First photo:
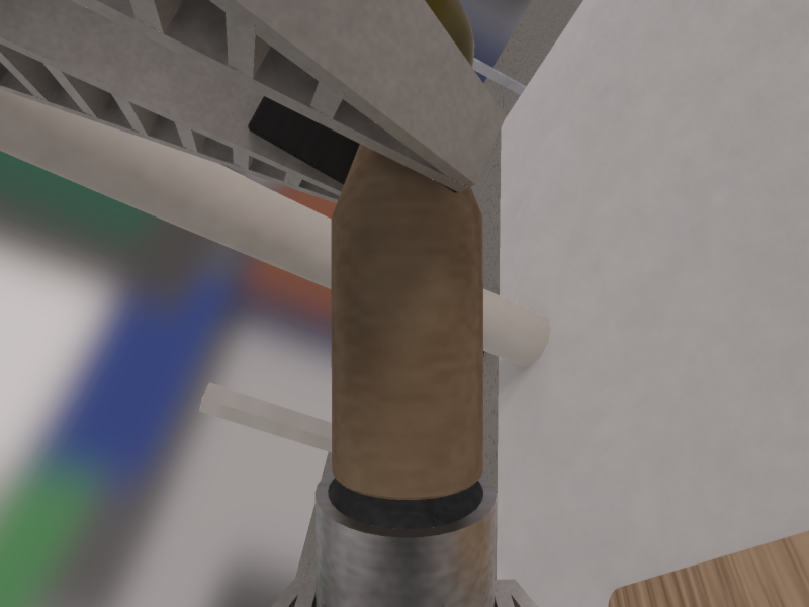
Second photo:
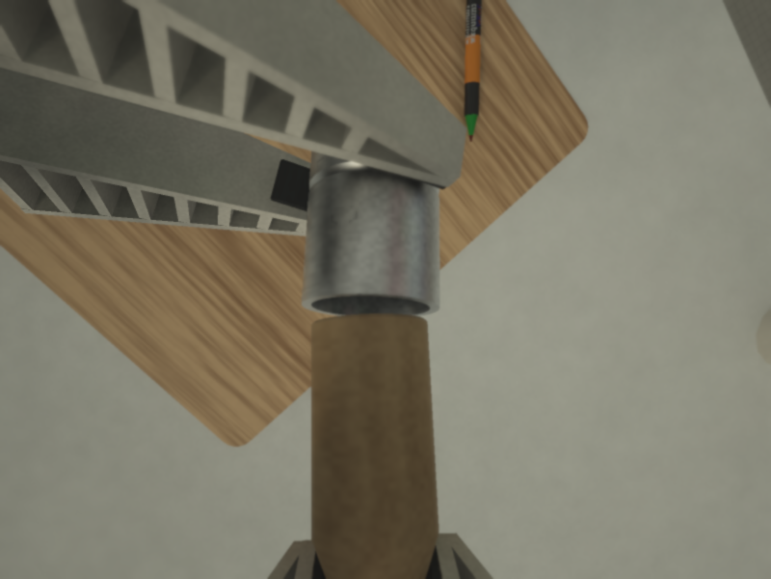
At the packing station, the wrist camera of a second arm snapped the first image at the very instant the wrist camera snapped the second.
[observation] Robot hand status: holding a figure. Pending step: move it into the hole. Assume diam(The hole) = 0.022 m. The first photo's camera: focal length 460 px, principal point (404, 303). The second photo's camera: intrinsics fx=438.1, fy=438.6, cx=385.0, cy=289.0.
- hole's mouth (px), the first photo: (405, 486)
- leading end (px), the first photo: (407, 469)
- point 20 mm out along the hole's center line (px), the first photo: (406, 348)
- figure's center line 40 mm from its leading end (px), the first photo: (406, 188)
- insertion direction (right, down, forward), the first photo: [-0.01, 1.00, 0.06]
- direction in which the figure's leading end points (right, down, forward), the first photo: [0.00, 1.00, 0.00]
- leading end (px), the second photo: (369, 322)
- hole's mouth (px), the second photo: (370, 307)
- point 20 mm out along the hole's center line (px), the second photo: (367, 419)
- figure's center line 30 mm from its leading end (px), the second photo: (374, 496)
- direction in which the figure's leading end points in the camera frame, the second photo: [-0.04, -0.98, 0.20]
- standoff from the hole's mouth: 2.6 mm
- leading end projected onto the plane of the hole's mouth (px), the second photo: (369, 308)
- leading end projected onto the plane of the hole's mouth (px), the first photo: (407, 487)
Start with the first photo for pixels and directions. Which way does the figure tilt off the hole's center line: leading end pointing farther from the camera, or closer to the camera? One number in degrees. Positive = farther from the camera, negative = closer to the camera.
-3
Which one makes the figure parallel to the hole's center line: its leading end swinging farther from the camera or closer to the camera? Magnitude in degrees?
farther, 3°
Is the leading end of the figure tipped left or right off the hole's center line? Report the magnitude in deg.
right, 1°
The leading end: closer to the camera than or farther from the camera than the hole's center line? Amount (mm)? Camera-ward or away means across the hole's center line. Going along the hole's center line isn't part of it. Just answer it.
closer, 0.1 mm
